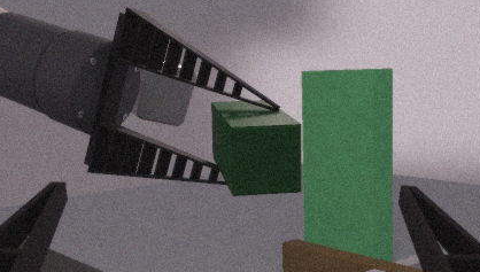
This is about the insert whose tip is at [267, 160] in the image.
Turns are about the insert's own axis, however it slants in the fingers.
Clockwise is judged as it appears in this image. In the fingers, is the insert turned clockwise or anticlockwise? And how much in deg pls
17° anticlockwise
